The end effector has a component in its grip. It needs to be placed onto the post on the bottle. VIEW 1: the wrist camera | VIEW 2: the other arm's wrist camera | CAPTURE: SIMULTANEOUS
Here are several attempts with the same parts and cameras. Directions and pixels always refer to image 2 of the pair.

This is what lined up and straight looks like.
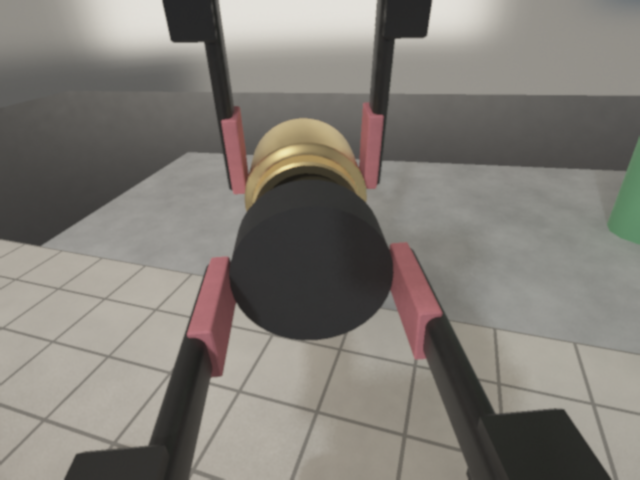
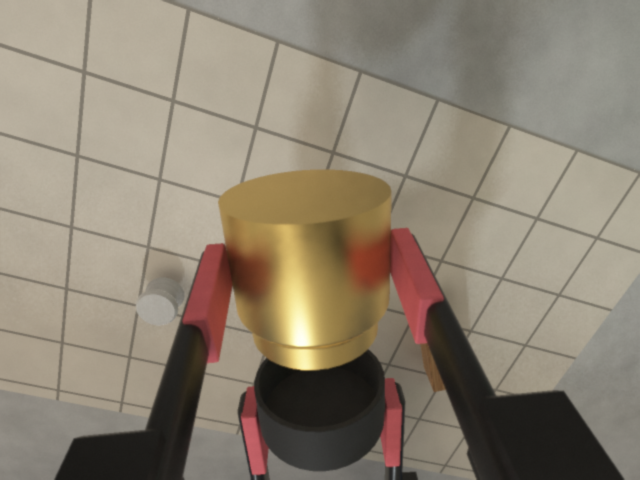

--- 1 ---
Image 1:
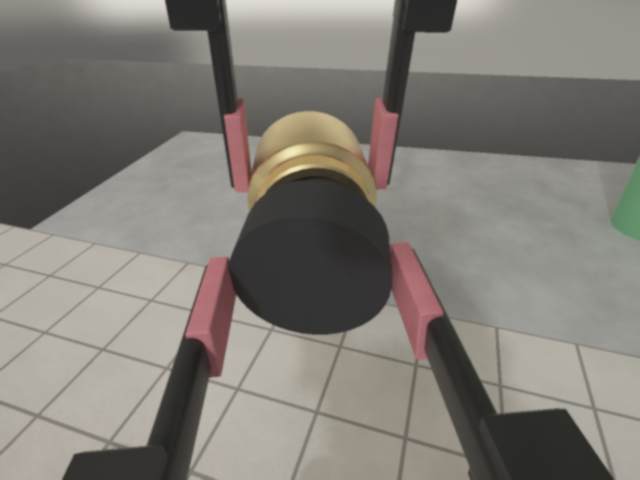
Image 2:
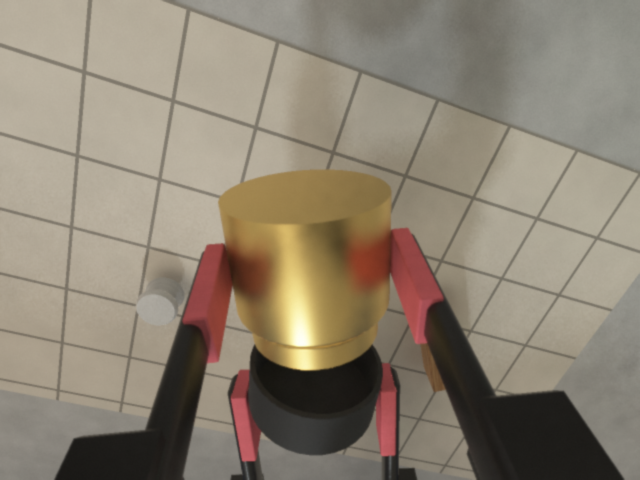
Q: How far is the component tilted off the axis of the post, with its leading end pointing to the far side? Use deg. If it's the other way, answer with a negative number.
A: -5.3
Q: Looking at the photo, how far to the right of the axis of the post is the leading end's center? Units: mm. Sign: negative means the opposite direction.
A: 0
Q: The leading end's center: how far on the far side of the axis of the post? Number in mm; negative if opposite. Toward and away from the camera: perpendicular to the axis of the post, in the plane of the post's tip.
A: 0
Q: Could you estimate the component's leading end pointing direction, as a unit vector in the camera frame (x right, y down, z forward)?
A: [0.11, -0.87, -0.49]

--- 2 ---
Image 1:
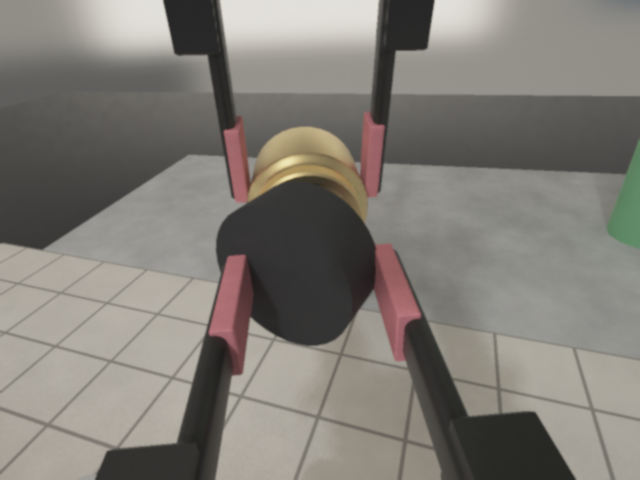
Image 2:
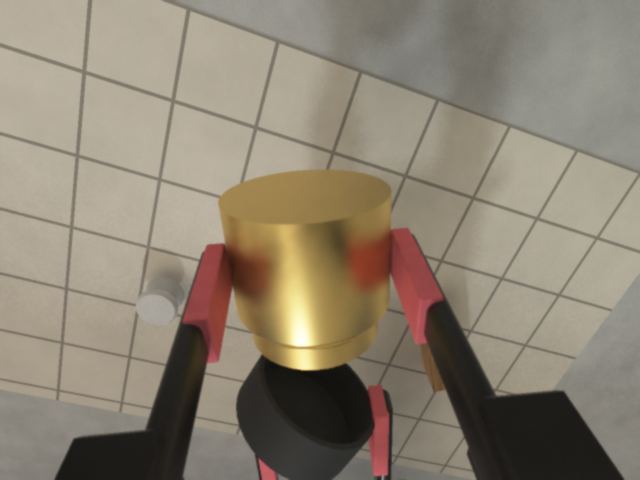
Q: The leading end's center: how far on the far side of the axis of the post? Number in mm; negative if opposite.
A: -4
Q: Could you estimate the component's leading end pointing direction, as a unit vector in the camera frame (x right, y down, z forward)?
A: [0.50, -0.80, -0.34]

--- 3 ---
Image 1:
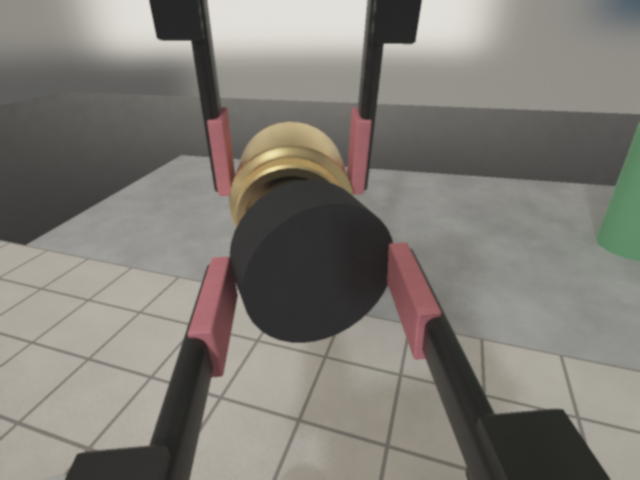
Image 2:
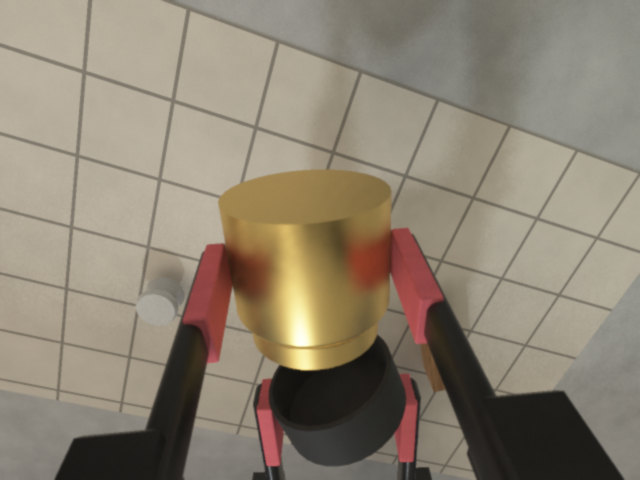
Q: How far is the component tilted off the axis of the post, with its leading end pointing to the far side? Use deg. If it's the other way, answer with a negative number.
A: -0.4
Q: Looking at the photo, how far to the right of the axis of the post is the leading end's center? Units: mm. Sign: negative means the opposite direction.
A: 4
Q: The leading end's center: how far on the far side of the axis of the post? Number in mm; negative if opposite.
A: 0
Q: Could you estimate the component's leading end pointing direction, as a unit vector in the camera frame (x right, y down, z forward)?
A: [-0.37, -0.84, -0.41]

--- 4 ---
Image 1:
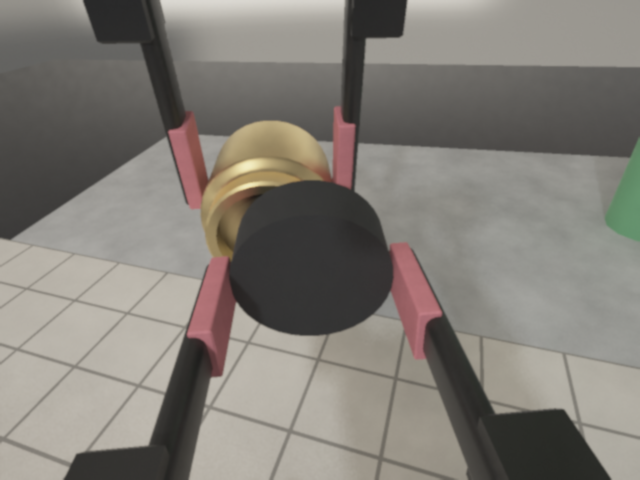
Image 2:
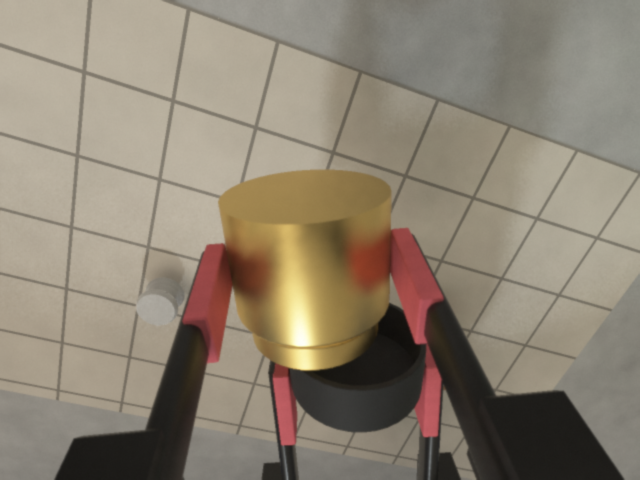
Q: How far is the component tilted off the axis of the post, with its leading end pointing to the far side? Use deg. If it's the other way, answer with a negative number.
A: -2.5
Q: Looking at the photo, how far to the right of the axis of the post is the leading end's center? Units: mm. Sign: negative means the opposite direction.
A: 16
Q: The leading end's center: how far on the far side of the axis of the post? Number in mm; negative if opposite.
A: 0
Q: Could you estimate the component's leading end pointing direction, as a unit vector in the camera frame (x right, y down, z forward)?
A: [-0.03, -0.89, -0.46]

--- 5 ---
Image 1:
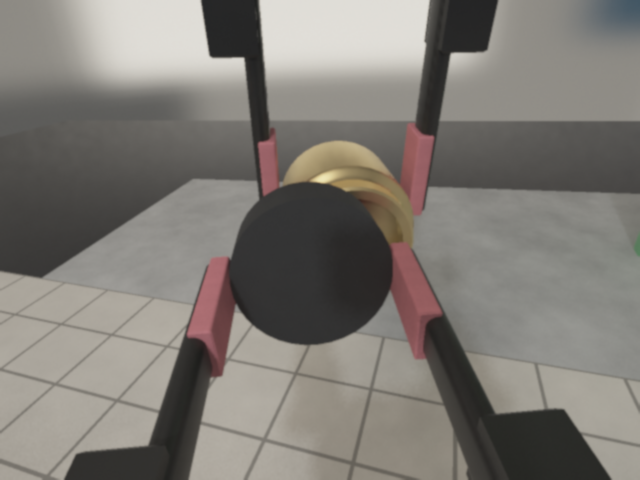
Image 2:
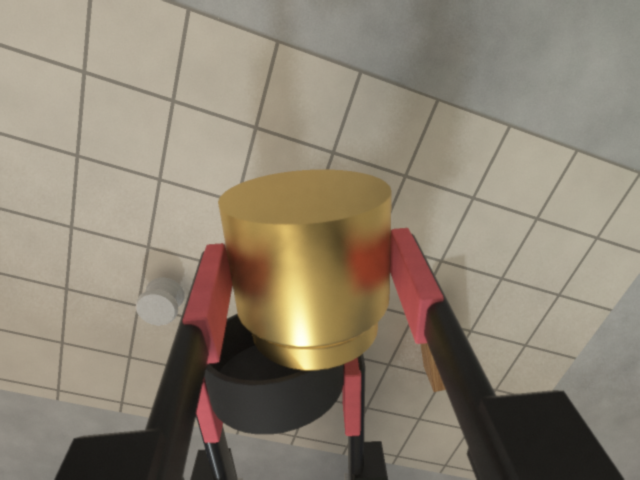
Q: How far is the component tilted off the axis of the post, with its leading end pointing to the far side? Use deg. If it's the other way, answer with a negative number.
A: 5.0
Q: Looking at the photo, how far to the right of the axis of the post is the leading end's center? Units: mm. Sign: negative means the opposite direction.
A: -18
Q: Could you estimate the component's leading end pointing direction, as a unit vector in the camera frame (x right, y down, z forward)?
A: [-0.08, -0.94, -0.34]
